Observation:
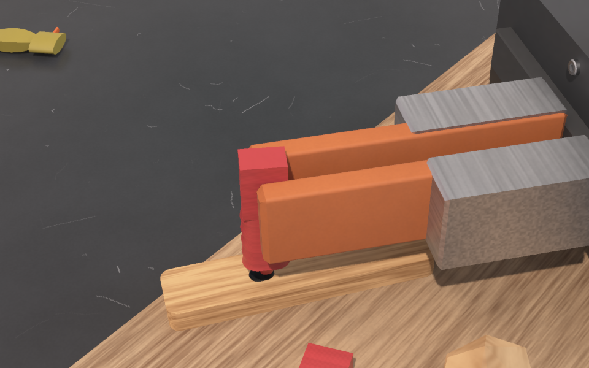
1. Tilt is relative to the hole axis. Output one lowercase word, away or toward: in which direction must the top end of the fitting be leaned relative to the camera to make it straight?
toward
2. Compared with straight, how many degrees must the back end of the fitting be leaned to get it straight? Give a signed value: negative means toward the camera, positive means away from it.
-2°
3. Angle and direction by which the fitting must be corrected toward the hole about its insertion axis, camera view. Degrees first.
8° counterclockwise
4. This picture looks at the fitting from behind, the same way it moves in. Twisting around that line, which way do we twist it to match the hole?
Counterclockwise.
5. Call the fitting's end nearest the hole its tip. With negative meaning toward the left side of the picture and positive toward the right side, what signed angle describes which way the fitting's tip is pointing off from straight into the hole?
-2°
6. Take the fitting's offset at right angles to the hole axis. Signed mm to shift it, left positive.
1.5 mm
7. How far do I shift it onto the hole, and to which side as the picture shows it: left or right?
1.5 mm to the left
